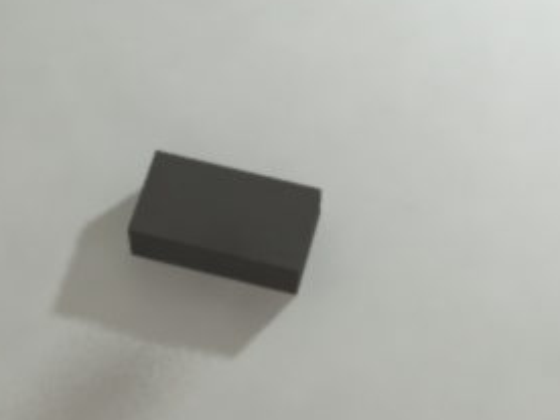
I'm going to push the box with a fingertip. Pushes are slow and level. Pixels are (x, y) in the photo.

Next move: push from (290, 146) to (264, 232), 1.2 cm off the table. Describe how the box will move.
It slides, and turns clockwise by about 40° (seen from above).
